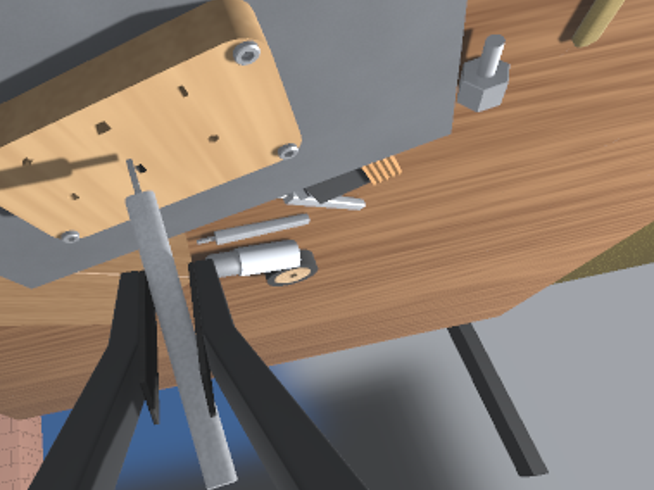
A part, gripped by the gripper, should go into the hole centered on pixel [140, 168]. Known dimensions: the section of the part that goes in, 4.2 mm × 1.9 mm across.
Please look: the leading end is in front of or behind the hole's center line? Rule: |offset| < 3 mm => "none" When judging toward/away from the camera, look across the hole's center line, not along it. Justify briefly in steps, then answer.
Leading end at (129, 163), hole at (140, 168)
Gap along the axis ≈ 3.0 mm
Pushed straight in, it lands at (128, 154)
Its miss has a component of 16.1 px toward the viewer
Scale that way ≈ 1.88 px/mm
Offset = 16.1 / 1.88 = 8.6 mm
=> In front

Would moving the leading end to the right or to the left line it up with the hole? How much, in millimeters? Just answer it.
Right, 2.9 mm

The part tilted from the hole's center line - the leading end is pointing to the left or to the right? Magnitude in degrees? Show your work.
Leading end at (129, 163)
50 mm back along its center line: (176, 326)
If it were straight, that would be at (161, 332)
The difference has a component of 16.1 px to the right
At about 4.19 px/mm, that's 16.1 / 4.19 = 3.8 mm
Its rear end leans asin(3.8 / 50) = 4° that way, so its leading end points to the left
=> Left, 4°

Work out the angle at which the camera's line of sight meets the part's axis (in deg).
54°
